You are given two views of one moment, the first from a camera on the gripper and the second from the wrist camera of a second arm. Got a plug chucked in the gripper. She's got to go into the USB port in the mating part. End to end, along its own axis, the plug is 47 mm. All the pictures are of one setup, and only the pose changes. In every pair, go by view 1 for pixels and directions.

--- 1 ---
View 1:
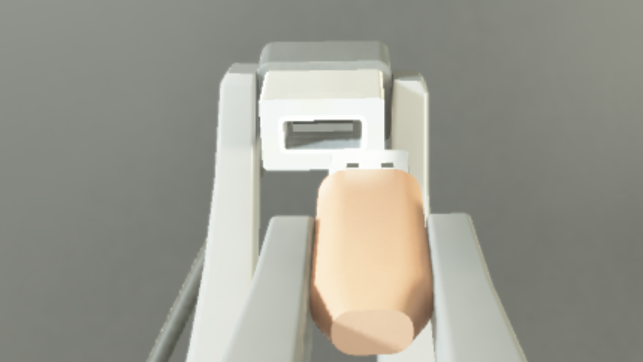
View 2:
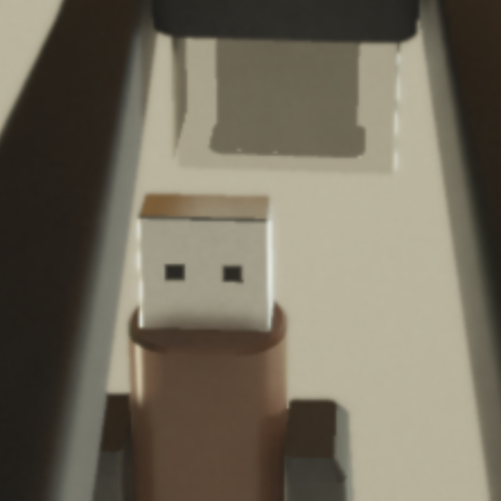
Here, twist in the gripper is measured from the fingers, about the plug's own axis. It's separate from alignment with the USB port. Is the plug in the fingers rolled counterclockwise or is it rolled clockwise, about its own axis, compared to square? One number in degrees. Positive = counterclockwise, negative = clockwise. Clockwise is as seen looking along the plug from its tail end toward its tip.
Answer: 0
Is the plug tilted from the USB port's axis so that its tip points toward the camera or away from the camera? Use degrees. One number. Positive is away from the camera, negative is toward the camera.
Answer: 0
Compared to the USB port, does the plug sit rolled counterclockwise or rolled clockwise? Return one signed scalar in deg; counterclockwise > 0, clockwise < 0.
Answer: 0

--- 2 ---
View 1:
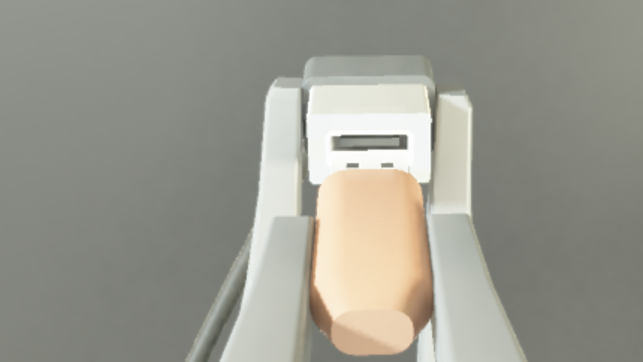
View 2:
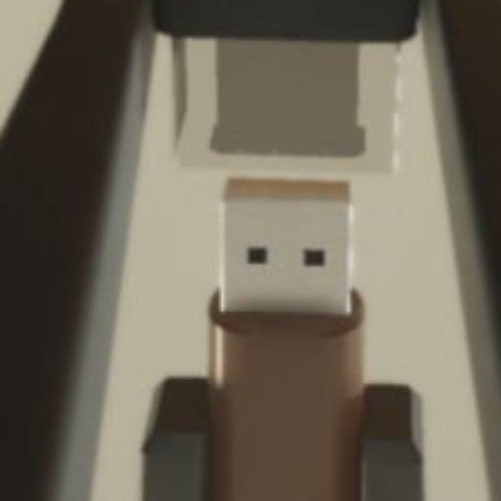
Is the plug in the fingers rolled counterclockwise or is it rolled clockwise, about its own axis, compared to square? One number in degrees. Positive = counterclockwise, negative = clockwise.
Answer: 0
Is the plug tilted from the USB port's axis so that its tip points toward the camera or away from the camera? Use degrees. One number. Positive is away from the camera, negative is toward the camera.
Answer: 0
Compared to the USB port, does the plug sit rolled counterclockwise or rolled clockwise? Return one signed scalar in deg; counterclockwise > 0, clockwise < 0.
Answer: 0

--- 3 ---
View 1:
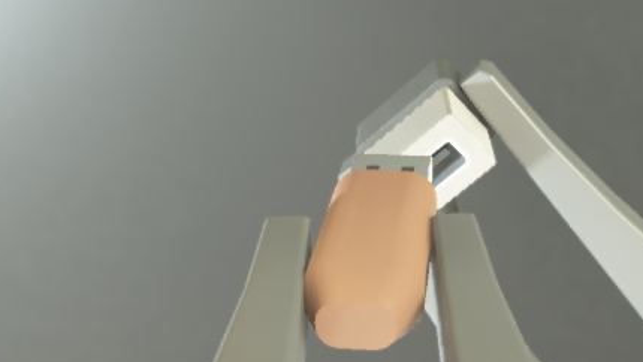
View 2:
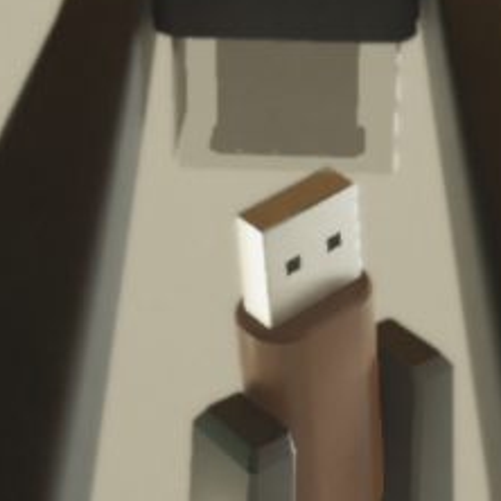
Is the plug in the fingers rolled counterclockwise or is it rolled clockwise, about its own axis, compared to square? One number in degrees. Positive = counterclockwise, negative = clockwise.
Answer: 0
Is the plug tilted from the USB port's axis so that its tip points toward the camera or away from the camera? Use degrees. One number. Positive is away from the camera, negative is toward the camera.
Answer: 3
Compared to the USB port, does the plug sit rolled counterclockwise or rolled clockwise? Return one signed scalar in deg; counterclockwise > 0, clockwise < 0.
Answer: -42

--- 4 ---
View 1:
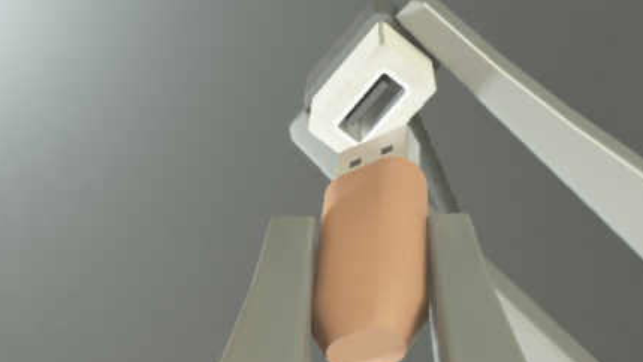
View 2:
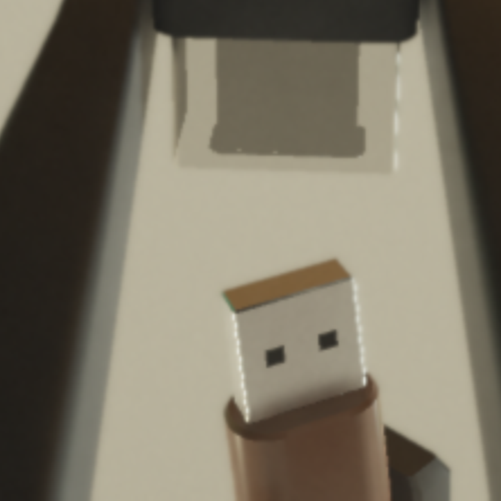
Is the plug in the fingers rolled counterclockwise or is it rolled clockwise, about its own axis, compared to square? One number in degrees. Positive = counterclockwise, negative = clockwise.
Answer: 26
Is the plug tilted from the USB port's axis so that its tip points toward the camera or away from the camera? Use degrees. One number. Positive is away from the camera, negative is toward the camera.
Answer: -7
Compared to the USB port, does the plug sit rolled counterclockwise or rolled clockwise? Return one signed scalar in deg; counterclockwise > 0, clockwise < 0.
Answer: -24

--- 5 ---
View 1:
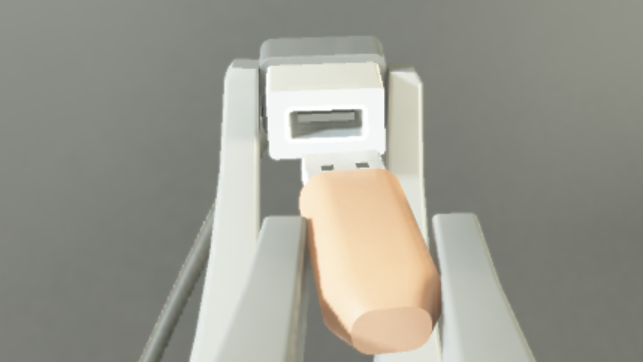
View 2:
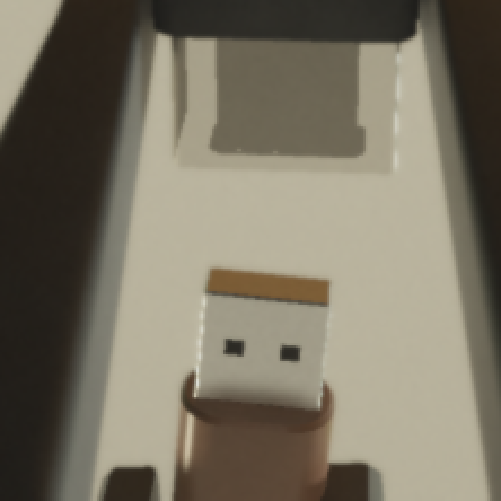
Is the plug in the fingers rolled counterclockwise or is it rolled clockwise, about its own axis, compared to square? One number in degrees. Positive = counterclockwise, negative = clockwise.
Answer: 0
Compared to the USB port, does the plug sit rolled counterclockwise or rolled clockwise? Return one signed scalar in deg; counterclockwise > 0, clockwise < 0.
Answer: 0
